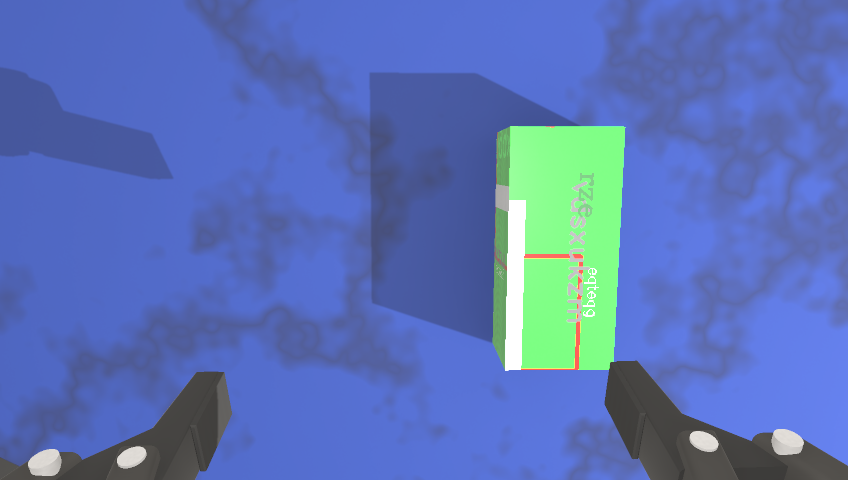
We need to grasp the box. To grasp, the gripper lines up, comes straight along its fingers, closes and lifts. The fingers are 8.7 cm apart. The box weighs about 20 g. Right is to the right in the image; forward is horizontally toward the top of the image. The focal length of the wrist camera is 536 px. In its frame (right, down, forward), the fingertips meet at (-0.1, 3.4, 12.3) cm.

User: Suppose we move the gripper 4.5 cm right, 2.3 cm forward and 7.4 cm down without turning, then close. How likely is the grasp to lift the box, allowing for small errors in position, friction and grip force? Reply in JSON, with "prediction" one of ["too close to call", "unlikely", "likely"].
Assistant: {"prediction": "likely"}

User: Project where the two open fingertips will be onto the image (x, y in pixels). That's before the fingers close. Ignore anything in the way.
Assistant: (422, 246) and (661, 240)
